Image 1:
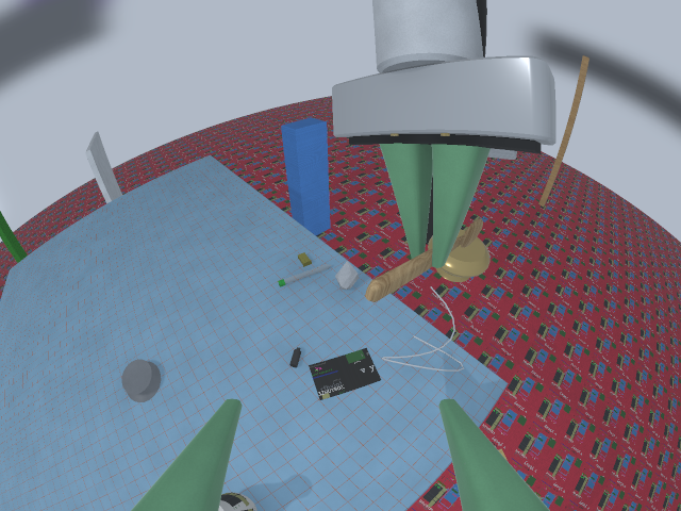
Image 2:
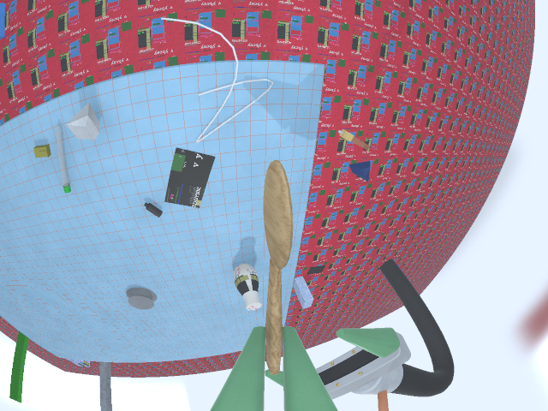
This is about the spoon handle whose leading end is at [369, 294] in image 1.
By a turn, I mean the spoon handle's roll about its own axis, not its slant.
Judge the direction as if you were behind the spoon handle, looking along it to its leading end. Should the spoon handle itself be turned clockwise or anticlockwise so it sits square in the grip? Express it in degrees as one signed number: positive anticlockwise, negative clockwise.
-18
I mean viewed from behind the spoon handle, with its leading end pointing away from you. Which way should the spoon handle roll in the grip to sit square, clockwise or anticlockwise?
clockwise
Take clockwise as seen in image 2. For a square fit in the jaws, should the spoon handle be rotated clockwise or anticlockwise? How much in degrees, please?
clockwise, 18 deg
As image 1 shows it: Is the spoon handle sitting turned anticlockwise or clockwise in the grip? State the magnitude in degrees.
clockwise, 18 deg
